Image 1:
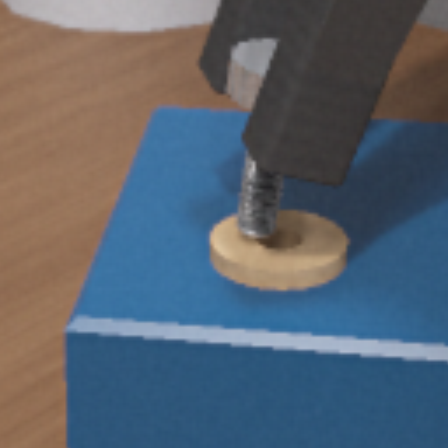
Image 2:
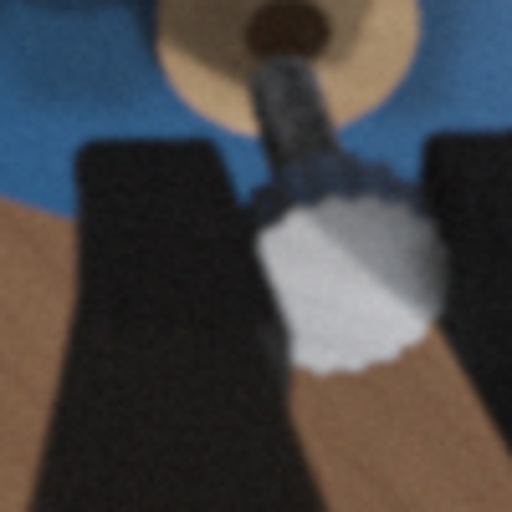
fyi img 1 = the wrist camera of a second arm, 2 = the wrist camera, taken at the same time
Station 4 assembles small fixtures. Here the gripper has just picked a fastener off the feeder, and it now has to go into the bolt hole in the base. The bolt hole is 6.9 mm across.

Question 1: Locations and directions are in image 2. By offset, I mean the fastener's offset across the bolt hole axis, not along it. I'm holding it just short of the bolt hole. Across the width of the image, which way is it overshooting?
To the left.
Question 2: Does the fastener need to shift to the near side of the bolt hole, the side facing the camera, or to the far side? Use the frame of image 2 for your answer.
near
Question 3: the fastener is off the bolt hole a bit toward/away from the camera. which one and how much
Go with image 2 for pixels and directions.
away, 3.5 mm
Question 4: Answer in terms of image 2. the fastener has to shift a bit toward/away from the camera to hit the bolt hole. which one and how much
toward, 3.5 mm
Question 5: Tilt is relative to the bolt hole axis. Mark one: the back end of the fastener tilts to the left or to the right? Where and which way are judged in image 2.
right
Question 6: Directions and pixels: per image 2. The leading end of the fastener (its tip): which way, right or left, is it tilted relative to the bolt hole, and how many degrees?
Left, 5°
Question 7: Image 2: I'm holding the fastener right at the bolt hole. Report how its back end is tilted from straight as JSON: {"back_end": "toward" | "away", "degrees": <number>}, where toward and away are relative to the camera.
{"back_end": "toward", "degrees": 5}
